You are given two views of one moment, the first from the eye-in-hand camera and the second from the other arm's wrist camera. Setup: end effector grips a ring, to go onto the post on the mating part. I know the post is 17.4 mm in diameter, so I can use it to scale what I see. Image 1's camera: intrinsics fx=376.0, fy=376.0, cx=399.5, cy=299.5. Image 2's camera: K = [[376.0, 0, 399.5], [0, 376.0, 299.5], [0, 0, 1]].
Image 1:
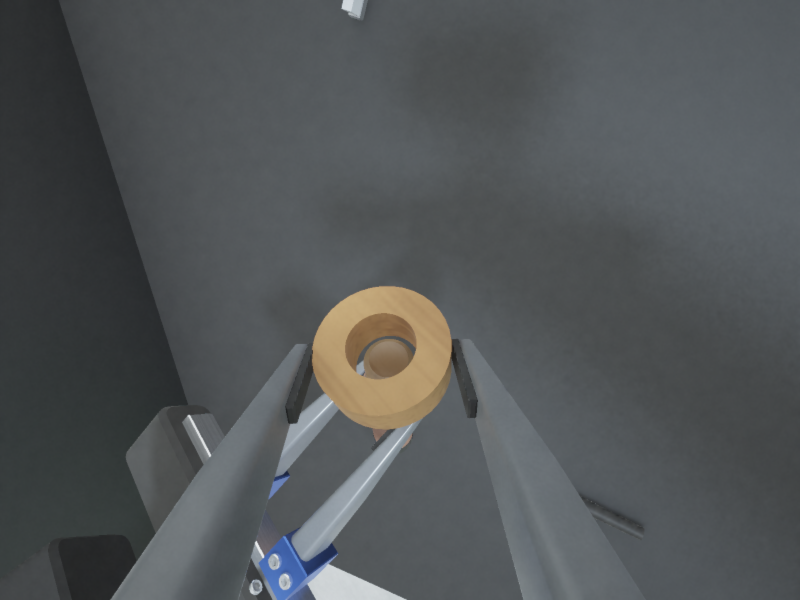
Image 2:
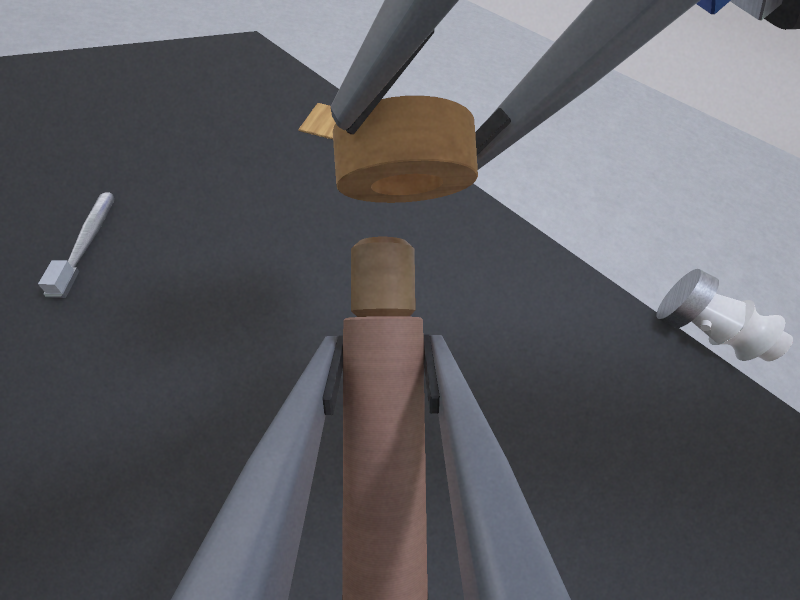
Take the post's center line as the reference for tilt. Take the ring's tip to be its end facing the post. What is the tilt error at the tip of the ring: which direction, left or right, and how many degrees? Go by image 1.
Right, 7°
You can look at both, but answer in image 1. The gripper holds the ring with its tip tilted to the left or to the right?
The tip is tilted to the right.
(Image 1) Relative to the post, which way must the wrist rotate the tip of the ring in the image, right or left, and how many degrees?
Left, 7 degrees
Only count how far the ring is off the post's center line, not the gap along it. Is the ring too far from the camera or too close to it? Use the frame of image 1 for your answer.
Too close to the camera, by 8 mm.
